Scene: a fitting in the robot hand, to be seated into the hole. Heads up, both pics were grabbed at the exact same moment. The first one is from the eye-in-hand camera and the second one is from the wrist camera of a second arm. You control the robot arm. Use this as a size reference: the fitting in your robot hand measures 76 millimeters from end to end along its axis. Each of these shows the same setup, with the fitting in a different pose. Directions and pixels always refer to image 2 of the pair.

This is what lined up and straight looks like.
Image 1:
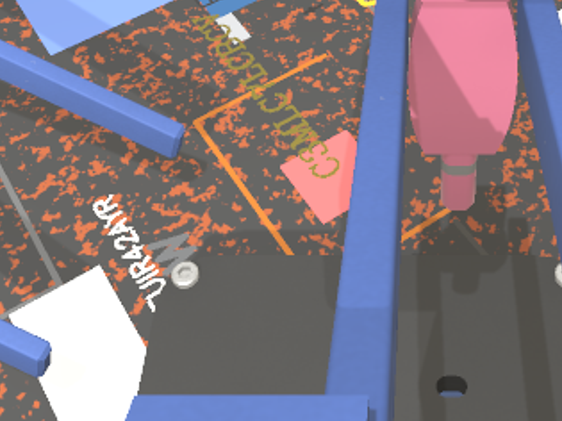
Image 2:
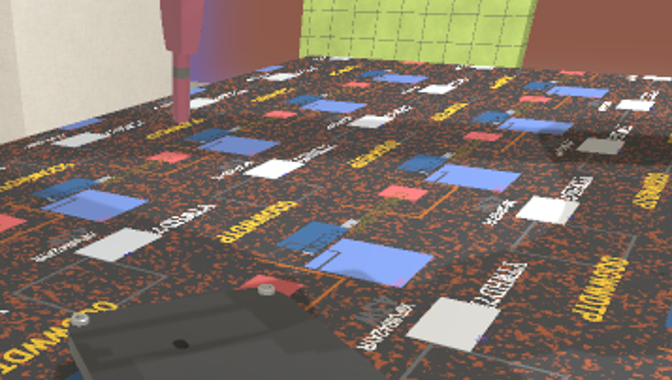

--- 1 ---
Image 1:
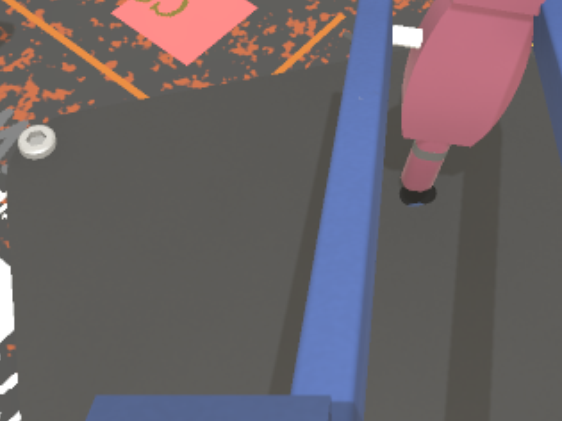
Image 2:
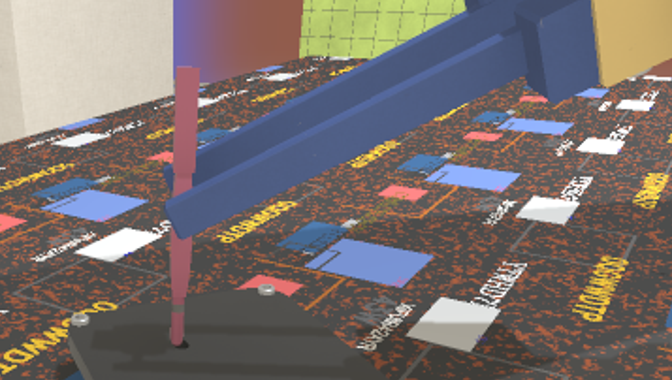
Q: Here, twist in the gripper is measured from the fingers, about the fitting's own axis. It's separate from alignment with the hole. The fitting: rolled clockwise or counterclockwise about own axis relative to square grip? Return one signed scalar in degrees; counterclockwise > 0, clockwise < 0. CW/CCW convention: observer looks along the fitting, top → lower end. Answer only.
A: -1

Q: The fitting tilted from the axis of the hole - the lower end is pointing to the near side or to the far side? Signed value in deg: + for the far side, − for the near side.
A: -7

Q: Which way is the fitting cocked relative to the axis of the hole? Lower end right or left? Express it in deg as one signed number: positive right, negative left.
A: -2

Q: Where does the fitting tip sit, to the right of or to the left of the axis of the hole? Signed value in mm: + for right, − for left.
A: -1
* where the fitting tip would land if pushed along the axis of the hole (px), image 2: [176, 345]
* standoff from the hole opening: 1 mm

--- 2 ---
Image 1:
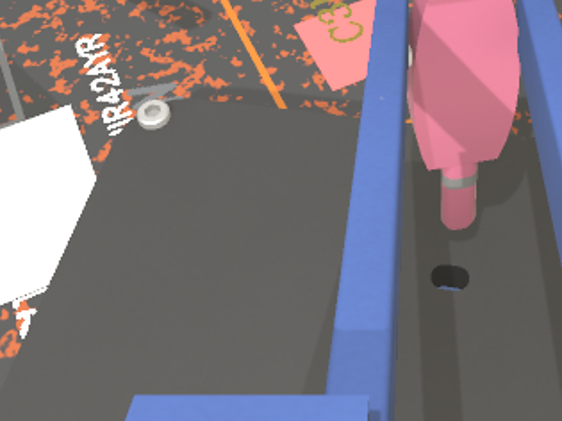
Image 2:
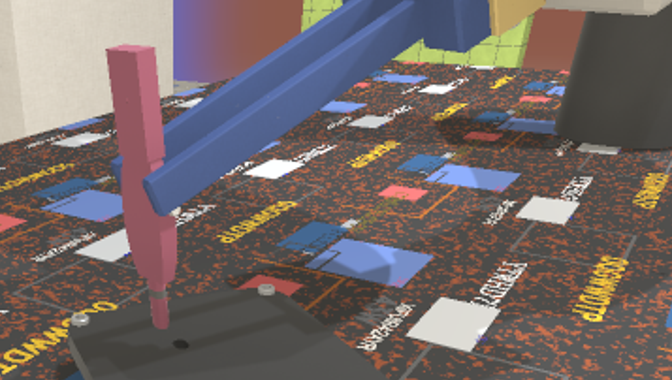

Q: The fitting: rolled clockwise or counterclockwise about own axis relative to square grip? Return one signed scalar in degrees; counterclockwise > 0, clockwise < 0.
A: 13

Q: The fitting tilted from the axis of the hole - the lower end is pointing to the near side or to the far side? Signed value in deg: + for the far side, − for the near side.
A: 2

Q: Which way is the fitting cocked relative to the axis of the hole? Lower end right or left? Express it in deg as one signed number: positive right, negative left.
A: 5

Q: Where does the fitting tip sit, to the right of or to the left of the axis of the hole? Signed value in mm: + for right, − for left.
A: -6
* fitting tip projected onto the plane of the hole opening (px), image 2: [161, 347]
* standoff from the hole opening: 7 mm

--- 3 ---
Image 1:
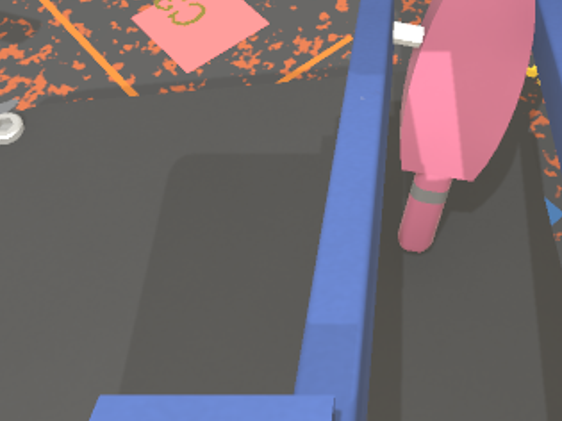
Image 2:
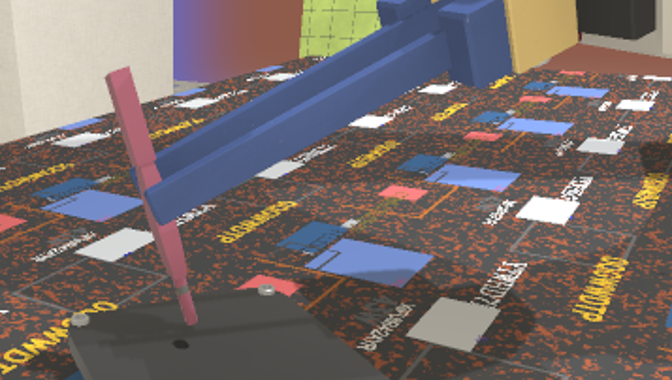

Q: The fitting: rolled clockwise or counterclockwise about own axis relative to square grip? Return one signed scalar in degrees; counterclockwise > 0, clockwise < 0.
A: 2

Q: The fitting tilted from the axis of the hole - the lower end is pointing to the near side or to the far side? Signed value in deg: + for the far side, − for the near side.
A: -10

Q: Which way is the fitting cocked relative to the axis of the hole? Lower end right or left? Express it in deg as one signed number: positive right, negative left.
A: 17

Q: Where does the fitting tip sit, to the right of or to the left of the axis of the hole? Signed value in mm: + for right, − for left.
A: 4
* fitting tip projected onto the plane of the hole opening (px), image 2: [192, 328]
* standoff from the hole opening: 2 mm

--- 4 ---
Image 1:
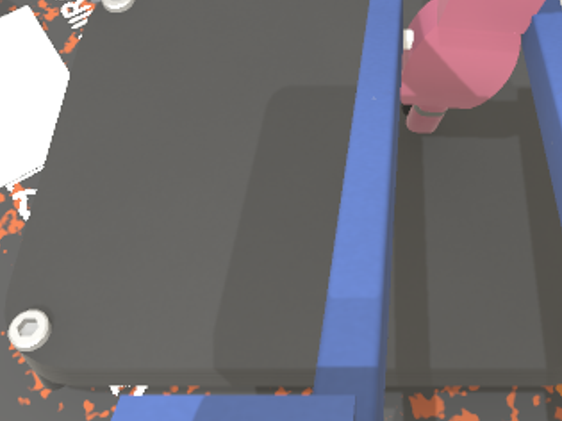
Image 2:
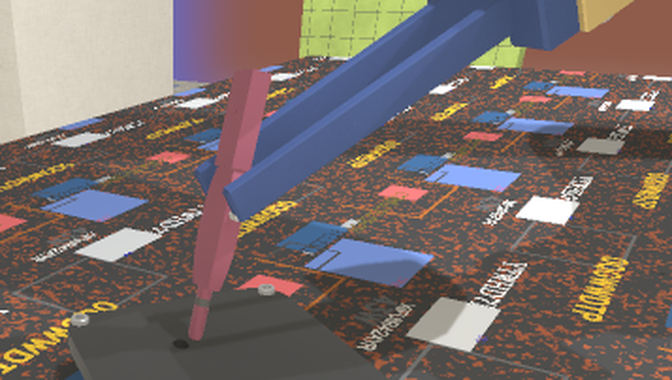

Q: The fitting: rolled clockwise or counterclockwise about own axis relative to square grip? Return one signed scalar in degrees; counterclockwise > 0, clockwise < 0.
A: -1

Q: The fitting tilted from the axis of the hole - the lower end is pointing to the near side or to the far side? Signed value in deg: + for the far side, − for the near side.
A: -15

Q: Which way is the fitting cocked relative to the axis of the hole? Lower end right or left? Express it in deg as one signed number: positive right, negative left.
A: -12

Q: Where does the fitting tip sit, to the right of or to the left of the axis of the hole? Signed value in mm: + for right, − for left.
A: 4
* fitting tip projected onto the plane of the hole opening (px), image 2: [194, 341]
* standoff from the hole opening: 1 mm

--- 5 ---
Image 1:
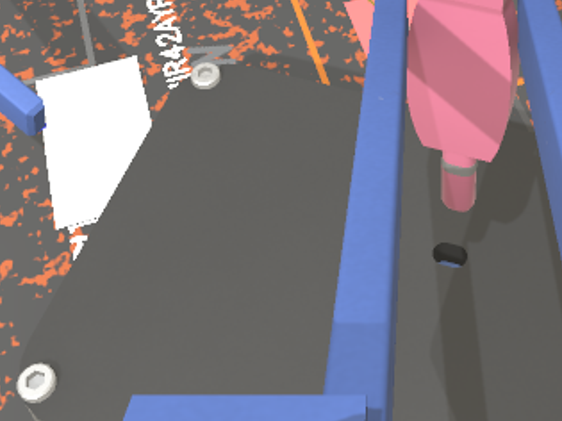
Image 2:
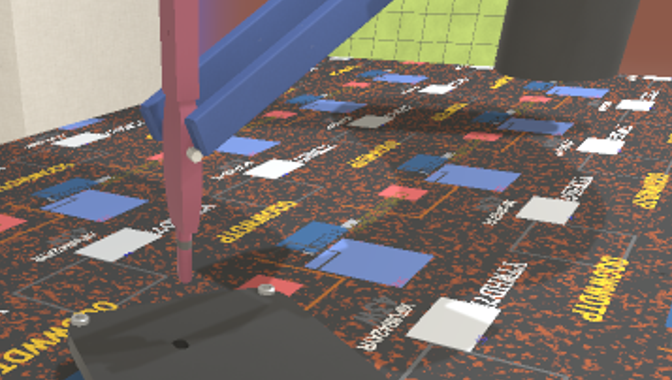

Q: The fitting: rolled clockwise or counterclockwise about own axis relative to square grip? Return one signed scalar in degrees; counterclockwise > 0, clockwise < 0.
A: -17

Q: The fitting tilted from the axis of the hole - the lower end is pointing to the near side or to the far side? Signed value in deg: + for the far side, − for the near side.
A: 2

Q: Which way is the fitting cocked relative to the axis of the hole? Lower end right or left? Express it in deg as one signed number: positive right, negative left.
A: 2

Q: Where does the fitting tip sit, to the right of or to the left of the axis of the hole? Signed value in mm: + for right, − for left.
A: 1
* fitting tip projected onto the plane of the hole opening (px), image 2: [184, 341]
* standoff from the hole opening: 20 mm
